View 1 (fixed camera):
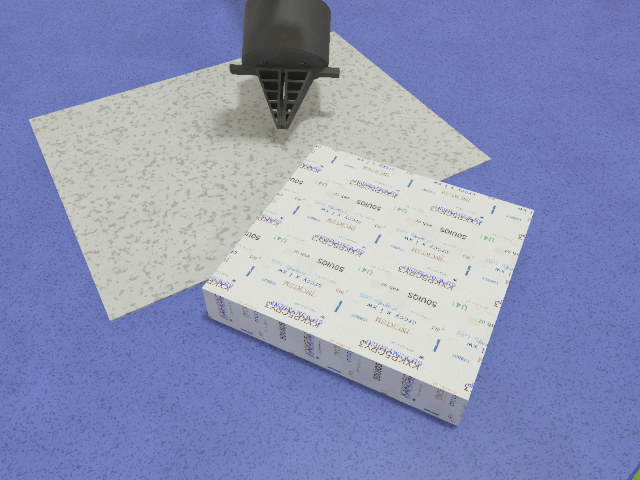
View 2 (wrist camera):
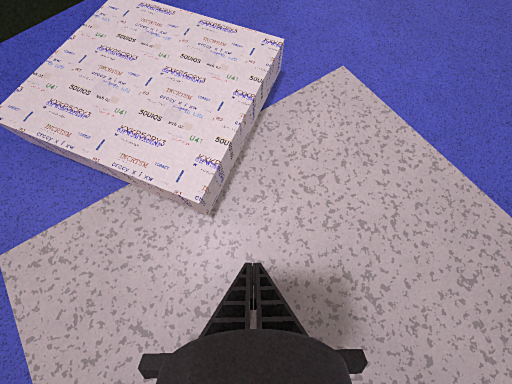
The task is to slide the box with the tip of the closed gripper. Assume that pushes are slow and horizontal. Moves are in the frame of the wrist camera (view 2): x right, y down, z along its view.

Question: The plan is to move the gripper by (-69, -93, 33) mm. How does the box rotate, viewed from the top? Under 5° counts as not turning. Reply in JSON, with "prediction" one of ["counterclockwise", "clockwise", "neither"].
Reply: {"prediction": "clockwise"}

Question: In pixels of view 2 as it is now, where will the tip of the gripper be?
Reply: (167, 137)

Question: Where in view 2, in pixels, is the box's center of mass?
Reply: (157, 90)

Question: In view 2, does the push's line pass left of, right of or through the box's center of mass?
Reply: Left of it
